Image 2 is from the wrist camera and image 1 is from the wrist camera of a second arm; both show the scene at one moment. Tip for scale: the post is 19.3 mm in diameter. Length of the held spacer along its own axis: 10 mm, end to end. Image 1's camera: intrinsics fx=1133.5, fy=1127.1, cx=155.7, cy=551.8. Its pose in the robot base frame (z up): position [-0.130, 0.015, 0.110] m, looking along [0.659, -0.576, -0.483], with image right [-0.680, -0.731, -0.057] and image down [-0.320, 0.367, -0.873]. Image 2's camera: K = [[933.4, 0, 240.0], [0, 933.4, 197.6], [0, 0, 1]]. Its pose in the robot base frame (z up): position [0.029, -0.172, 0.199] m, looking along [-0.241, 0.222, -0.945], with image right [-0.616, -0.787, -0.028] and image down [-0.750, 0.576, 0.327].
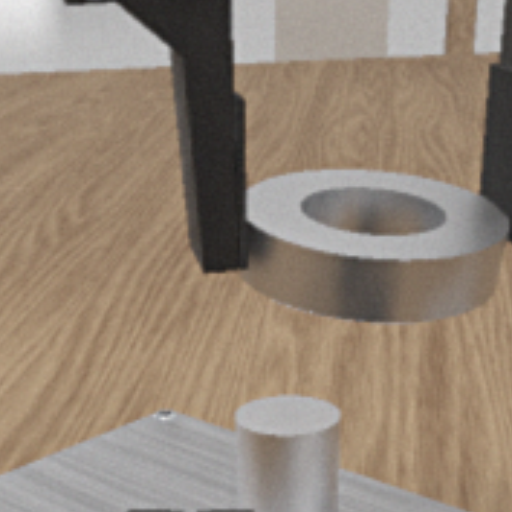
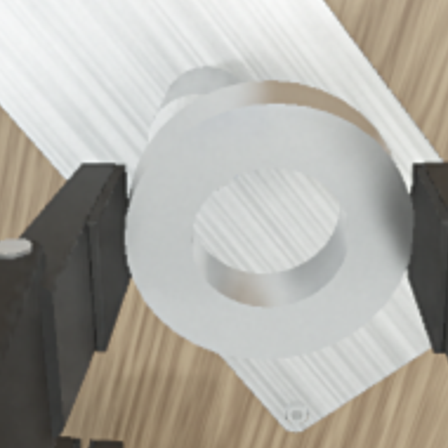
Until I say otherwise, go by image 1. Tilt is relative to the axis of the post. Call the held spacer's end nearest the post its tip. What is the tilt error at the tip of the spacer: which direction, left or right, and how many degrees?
Left, 5.8°
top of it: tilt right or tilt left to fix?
left
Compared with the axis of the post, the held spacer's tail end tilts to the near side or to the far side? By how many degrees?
5.9° to the near side
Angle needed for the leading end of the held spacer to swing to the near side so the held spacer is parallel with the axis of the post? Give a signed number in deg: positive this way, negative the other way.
5.9
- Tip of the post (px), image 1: (287, 414)
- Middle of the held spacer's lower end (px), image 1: (364, 270)
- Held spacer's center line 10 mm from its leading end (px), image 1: (372, 213)
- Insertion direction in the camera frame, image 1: [0.06, 0.87, 0.48]
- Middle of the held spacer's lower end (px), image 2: (265, 209)
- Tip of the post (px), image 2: (198, 144)
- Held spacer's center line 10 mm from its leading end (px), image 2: (270, 238)
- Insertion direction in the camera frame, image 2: [0.03, -0.33, 0.94]
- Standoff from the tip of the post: 0.027 m
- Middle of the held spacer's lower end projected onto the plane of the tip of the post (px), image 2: (266, 161)
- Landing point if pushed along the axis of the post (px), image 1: (359, 415)
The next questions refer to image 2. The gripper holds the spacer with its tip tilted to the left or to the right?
The tip is tilted to the left.
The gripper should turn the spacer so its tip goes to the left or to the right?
So the tip goes to the right.
